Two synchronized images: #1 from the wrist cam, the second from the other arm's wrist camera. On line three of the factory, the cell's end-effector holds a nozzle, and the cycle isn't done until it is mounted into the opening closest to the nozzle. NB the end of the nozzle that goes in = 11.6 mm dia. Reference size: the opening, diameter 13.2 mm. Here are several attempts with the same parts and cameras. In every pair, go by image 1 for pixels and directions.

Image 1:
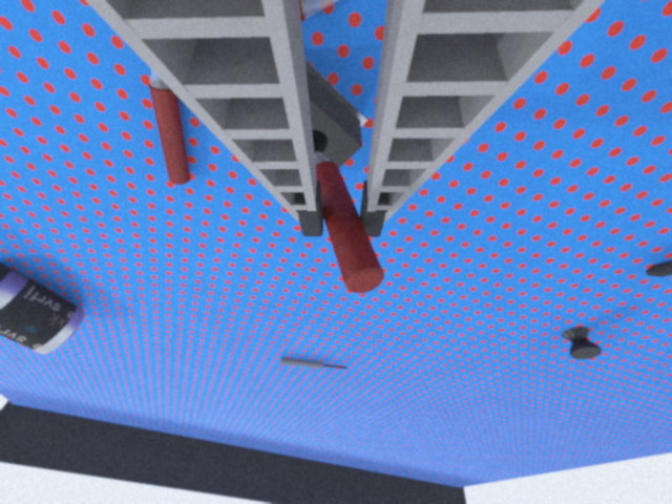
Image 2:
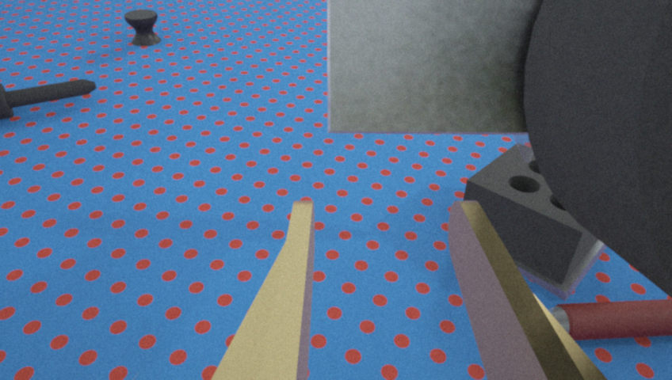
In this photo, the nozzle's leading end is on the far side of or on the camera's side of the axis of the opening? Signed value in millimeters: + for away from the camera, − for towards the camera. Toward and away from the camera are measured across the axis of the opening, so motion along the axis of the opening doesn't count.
-1.0
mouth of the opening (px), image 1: (315, 142)
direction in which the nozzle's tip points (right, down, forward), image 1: [-0.23, -0.74, 0.64]
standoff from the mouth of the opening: 12.0 mm

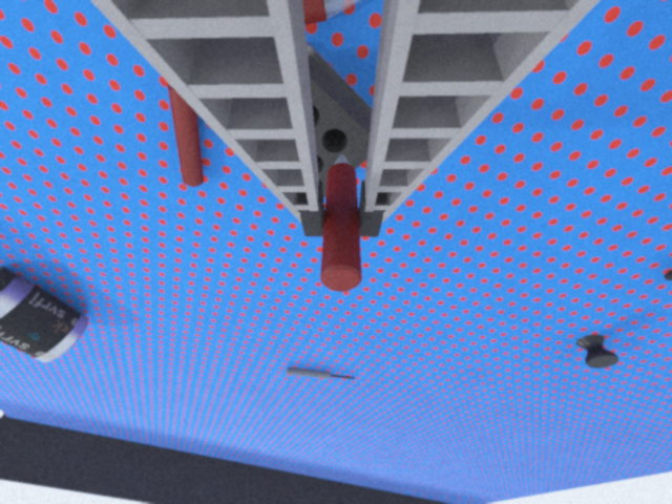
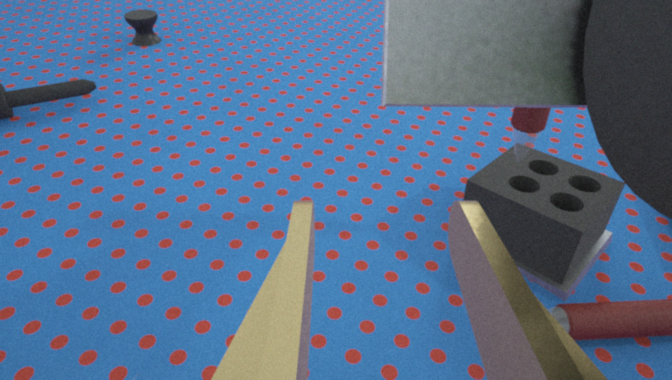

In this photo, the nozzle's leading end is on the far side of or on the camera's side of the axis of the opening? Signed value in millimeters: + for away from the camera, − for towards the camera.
+3.0
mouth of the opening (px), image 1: (334, 141)
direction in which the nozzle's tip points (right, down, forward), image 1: [0.03, -0.72, 0.70]
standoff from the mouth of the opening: 9.9 mm

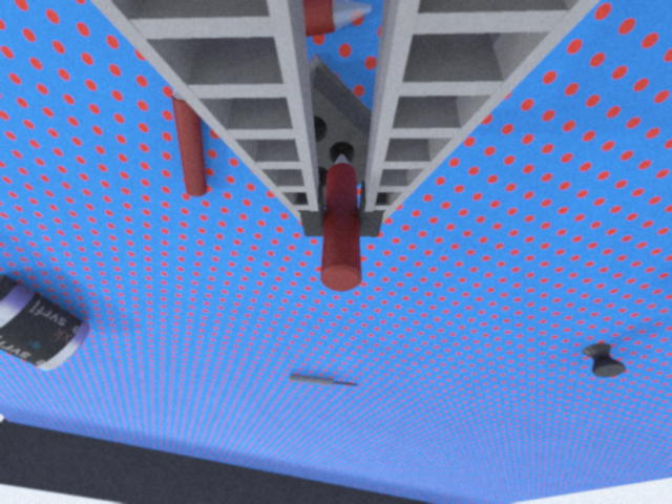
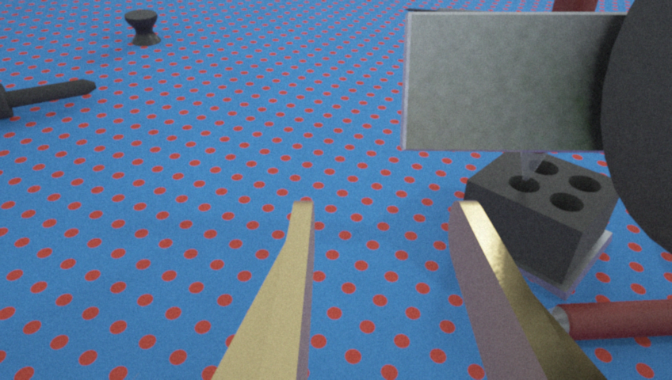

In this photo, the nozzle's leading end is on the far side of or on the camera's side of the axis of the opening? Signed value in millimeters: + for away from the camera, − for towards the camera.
0.0
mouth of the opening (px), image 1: (341, 153)
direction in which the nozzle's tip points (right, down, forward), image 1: [0.03, -0.72, 0.70]
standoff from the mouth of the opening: 2.6 mm

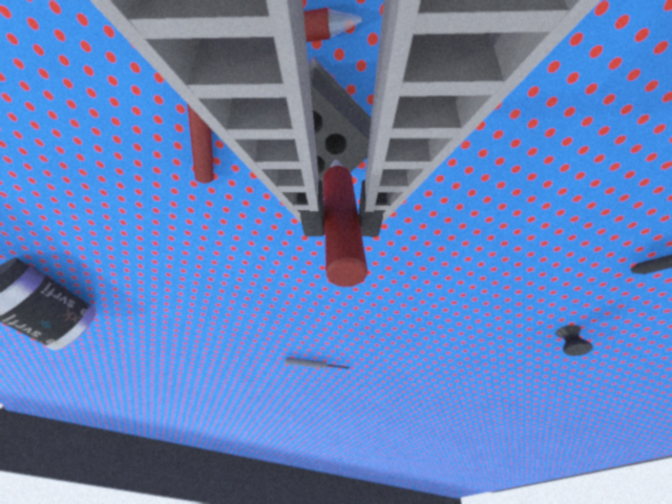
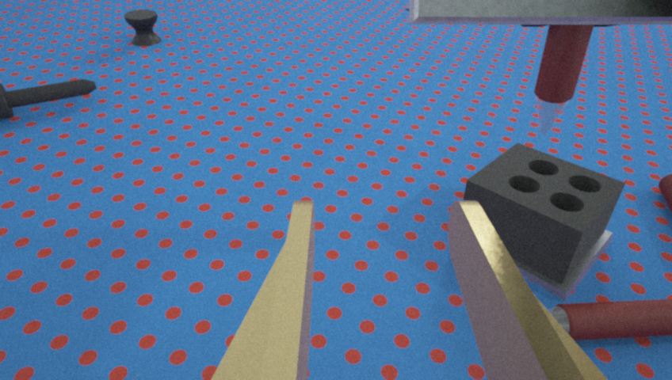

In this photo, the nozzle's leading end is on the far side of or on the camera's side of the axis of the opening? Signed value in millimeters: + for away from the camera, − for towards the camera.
-4.8
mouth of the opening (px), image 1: (335, 144)
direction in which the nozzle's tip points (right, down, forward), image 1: [-0.03, -0.67, 0.74]
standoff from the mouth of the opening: 27.5 mm

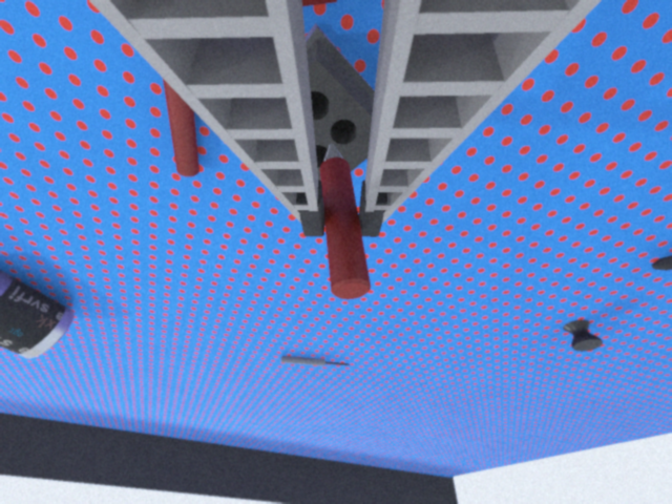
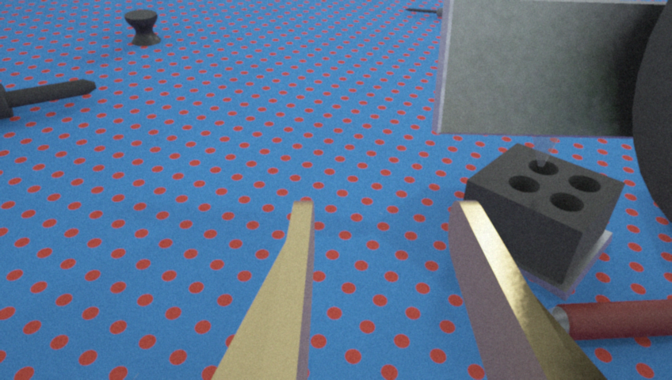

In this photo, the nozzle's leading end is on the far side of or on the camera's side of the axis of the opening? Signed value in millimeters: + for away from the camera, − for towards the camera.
+1.9
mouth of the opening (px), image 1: (343, 132)
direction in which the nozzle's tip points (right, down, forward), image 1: [-0.08, -0.81, 0.58]
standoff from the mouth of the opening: 8.2 mm
